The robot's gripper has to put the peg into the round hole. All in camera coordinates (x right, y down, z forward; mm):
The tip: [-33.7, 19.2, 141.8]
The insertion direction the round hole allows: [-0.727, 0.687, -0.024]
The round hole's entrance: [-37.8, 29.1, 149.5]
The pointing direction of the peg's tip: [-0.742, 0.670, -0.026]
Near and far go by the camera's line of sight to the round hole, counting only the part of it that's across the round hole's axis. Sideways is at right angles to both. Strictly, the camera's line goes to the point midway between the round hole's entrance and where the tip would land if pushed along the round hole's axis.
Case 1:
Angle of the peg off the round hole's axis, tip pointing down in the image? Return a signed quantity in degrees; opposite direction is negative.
-1
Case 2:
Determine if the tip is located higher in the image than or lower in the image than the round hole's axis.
higher
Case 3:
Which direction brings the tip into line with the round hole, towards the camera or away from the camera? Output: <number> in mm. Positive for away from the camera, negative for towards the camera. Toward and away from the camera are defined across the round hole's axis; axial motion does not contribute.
7.7
